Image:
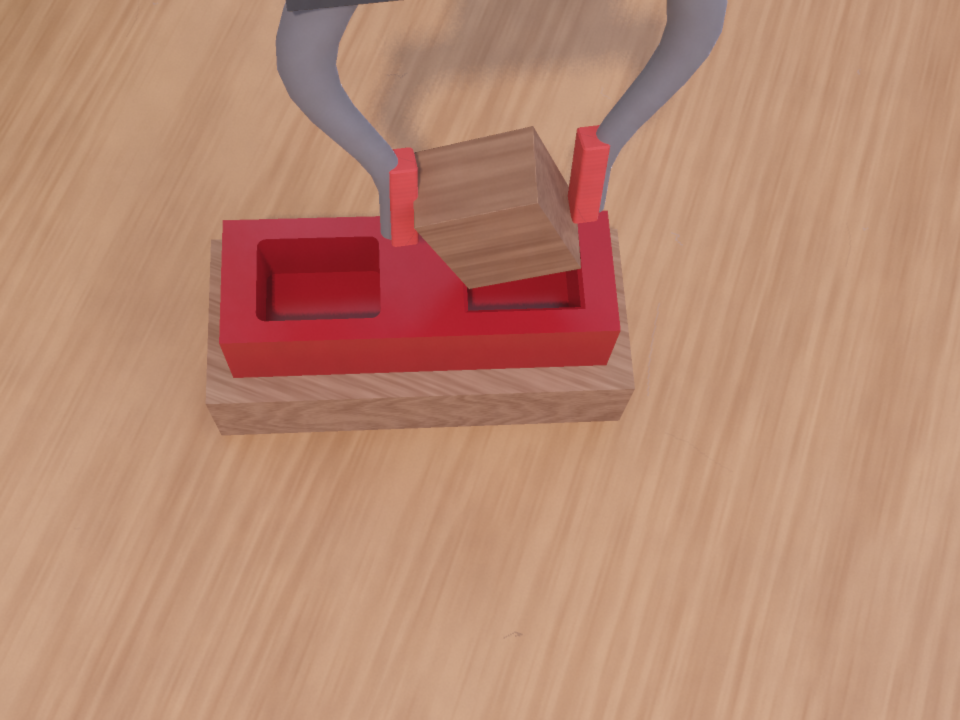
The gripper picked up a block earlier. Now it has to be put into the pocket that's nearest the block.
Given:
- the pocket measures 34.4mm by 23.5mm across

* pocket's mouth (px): (522, 272)
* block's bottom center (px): (522, 243)
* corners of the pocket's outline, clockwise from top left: (464, 239), (574, 236), (581, 305), (468, 308)
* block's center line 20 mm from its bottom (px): (500, 213)
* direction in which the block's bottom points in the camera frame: [0.33, 0.33, 0.88]
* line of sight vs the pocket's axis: 26.2°
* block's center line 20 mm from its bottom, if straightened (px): (528, 210)
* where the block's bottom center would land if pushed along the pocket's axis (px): (515, 280)

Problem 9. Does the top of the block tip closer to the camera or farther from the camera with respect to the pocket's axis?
closer

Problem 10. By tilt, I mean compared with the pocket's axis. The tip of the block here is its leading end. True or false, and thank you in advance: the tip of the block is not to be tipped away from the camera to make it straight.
True

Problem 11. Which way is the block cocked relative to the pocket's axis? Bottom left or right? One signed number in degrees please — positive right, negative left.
21.7

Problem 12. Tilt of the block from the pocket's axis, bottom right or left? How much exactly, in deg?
21.7° right

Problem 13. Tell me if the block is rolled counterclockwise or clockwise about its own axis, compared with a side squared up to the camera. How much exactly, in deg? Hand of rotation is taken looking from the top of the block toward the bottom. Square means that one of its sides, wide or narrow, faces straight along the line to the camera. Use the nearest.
29.2° clockwise

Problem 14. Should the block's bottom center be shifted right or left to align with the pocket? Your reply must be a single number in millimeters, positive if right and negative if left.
1.5

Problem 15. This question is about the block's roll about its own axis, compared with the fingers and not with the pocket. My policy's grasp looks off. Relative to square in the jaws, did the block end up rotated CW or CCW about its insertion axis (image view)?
CW

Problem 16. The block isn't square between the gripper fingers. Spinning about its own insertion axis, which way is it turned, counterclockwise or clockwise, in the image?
clockwise

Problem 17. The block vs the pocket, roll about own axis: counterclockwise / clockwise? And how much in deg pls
1.0° clockwise

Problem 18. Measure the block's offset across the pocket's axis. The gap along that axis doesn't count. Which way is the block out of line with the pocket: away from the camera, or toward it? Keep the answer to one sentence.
It is out of line toward the camera.

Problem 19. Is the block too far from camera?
No
